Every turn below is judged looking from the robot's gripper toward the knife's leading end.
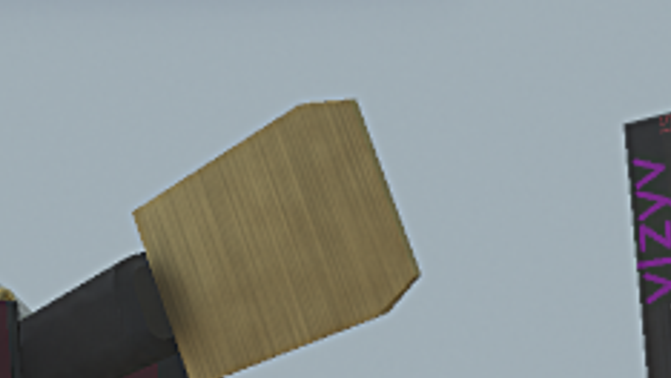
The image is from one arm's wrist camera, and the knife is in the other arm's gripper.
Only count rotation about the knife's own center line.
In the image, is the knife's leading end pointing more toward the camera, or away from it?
Toward

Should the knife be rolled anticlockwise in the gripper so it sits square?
Yes
